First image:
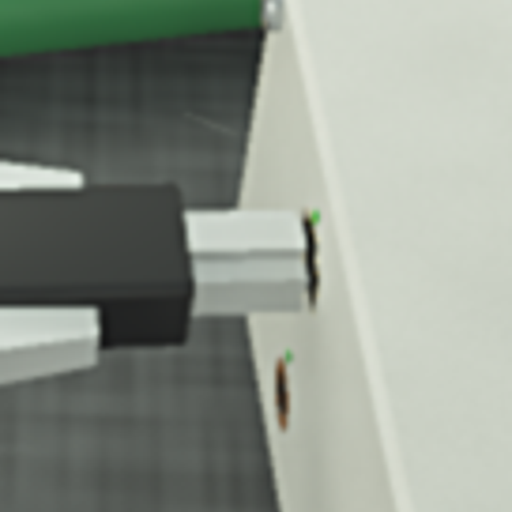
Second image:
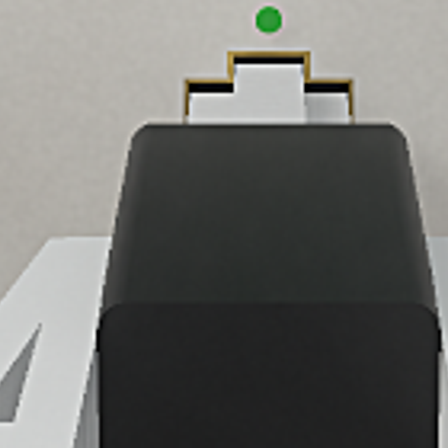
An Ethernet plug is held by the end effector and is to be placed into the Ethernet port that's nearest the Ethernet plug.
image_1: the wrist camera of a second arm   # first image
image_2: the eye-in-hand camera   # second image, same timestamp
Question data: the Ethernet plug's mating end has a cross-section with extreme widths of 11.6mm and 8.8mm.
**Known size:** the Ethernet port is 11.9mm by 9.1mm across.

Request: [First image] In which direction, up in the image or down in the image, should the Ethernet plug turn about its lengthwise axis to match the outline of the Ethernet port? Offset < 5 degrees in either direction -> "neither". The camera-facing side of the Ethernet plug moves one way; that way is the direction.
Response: neither
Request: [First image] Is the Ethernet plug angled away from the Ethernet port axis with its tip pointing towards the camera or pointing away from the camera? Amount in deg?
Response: 0 degrees
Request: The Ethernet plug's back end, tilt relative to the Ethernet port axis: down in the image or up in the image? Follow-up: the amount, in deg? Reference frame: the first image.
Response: 0 degrees
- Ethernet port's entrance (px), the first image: (309, 260)
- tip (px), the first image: (298, 260)
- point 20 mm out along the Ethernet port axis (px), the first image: (156, 264)
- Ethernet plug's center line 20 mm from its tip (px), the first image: (145, 265)
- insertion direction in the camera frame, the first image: [0.99, -0.02, 0.15]
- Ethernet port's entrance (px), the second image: (268, 127)
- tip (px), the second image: (268, 133)
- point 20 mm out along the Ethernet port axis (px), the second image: (268, 228)
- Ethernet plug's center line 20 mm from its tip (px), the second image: (268, 236)
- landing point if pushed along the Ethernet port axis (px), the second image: (268, 127)
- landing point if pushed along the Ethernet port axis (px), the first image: (309, 260)
